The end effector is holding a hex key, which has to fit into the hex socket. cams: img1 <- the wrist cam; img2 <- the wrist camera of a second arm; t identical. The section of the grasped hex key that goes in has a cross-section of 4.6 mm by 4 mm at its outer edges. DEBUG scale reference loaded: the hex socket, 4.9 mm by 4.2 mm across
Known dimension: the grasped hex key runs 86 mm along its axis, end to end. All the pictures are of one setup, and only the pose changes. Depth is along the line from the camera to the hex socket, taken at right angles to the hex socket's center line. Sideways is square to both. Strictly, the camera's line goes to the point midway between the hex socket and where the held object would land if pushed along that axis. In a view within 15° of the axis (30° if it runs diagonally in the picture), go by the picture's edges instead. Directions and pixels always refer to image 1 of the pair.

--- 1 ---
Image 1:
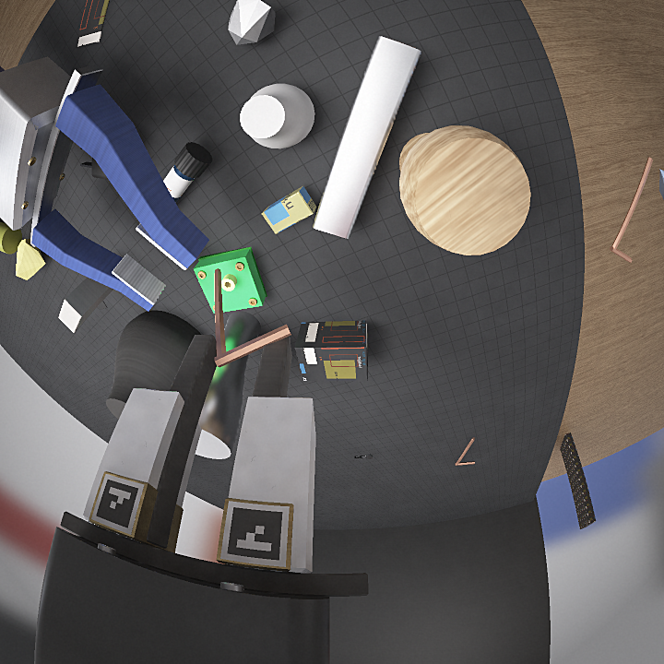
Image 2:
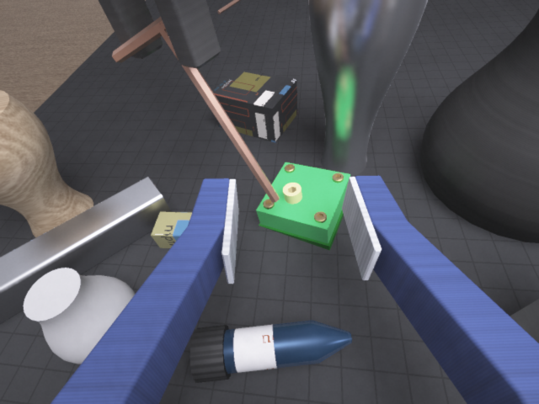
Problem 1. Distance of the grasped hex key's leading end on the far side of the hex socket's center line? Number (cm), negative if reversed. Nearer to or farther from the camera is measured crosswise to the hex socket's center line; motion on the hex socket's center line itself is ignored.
-1.12
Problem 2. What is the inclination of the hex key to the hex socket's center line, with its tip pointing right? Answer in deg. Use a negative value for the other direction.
-14
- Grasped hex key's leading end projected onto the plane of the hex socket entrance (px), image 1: (221, 265)
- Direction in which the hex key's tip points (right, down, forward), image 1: [-0.34, -0.58, 0.74]

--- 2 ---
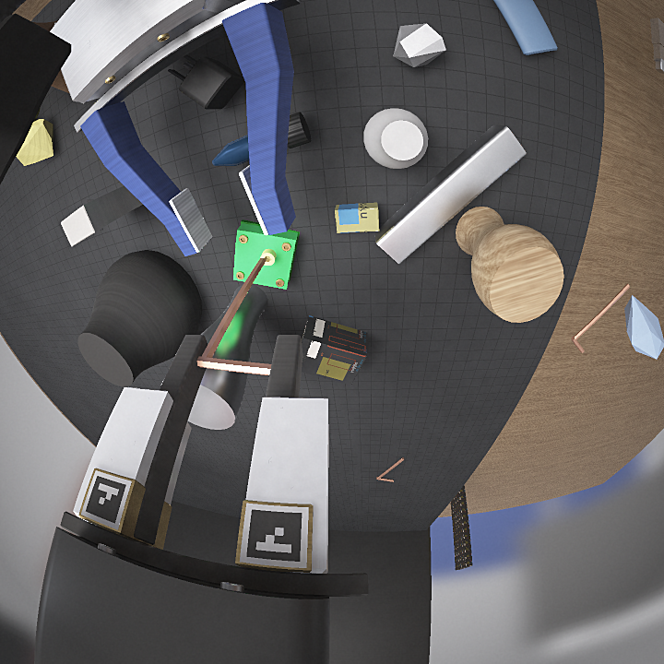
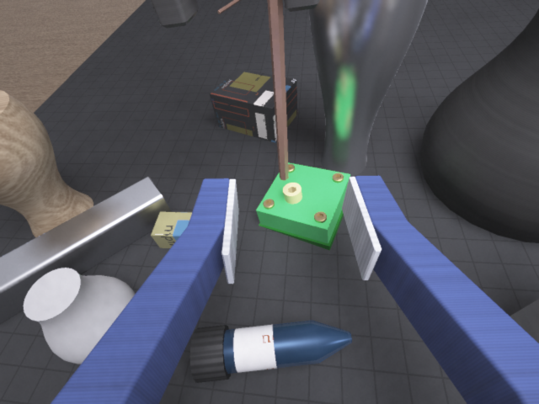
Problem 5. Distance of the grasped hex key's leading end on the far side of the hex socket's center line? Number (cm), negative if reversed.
-0.67
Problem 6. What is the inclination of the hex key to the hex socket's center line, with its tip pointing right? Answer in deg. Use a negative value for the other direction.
+5
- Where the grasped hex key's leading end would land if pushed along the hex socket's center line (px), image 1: (267, 249)
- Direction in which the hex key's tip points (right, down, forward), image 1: [0.11, -0.66, 0.74]

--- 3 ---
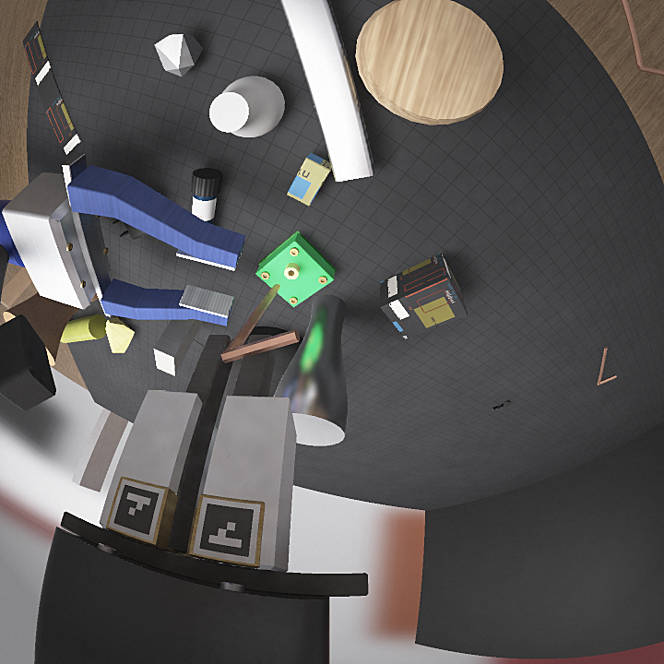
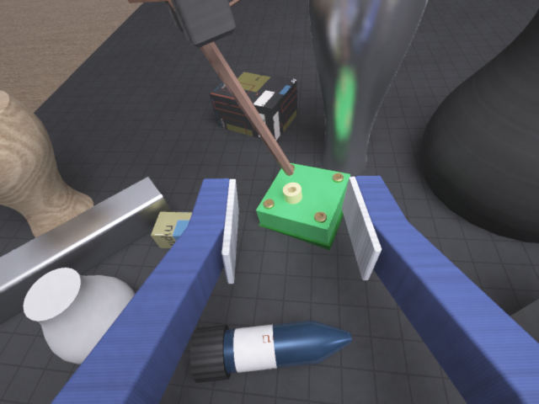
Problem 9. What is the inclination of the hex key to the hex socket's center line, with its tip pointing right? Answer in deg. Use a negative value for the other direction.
+6
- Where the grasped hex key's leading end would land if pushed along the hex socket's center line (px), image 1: (282, 271)
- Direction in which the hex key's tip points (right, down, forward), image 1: [0.06, -0.45, 0.89]
